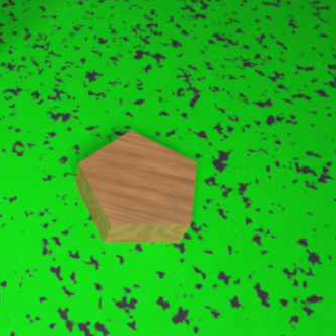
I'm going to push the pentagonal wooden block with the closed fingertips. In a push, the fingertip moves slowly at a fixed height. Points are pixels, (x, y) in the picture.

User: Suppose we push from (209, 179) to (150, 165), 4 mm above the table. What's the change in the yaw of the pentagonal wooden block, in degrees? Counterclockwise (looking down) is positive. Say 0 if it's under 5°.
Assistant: 32
